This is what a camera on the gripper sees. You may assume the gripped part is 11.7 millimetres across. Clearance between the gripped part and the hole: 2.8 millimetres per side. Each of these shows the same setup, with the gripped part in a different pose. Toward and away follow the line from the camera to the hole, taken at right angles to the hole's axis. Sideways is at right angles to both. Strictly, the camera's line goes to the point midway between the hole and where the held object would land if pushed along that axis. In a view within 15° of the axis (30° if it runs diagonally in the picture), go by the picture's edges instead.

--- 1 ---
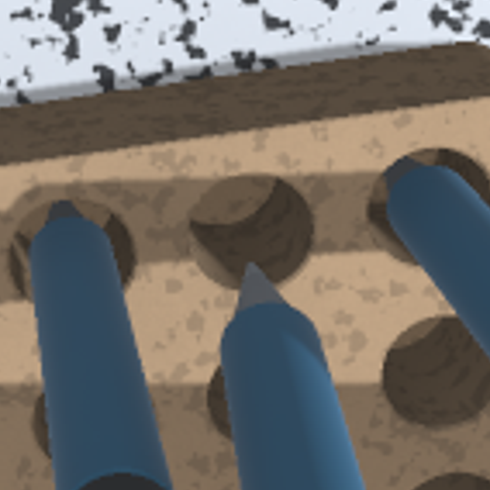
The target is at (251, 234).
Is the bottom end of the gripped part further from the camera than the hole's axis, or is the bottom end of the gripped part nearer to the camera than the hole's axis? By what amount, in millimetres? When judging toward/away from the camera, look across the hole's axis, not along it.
further, 0.1 mm

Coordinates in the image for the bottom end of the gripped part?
(251, 266)

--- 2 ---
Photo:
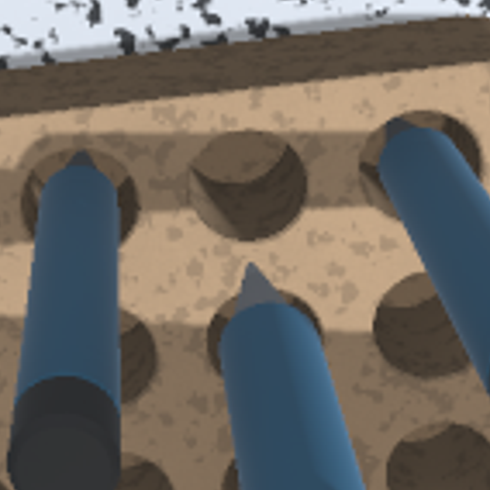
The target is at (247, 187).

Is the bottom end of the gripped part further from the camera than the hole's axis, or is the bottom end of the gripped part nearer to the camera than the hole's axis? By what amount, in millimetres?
further, 1.8 mm

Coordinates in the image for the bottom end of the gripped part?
(250, 266)

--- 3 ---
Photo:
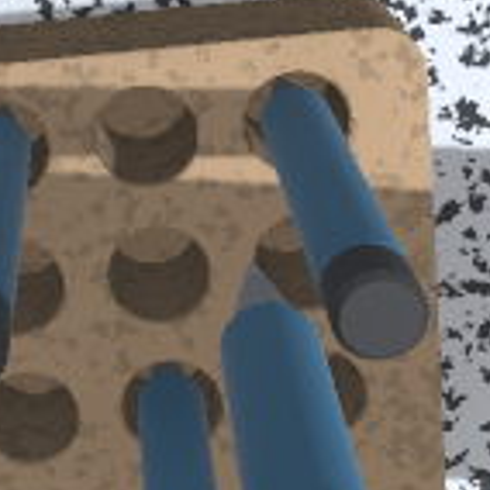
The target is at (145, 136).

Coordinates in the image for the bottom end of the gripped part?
(251, 266)

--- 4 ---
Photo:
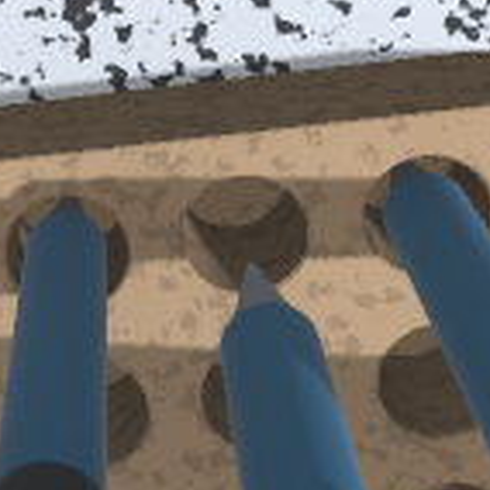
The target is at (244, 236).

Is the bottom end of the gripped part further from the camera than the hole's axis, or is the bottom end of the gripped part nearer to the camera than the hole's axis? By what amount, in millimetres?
0.0 mm

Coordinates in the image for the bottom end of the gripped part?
(251, 266)
